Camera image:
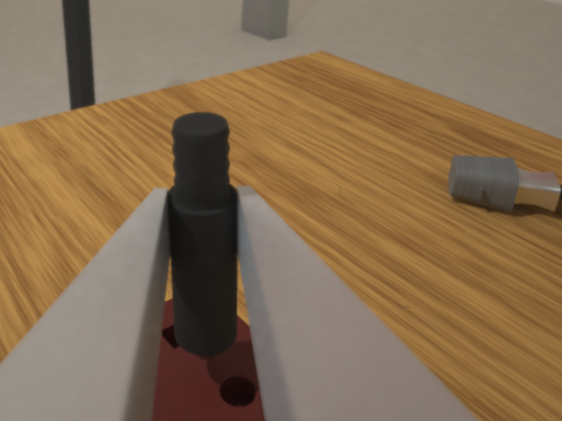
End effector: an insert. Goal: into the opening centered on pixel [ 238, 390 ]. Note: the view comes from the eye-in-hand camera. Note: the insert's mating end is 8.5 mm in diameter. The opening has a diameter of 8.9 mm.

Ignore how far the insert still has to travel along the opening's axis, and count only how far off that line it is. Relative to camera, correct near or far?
Near
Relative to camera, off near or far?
Far
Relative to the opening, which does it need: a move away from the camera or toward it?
toward
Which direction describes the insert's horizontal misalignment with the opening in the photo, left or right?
Left
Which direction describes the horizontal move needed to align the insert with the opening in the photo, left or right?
Right
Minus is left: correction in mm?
8.3 mm
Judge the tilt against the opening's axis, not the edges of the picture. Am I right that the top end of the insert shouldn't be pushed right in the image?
No
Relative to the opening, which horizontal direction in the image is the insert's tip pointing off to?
Right
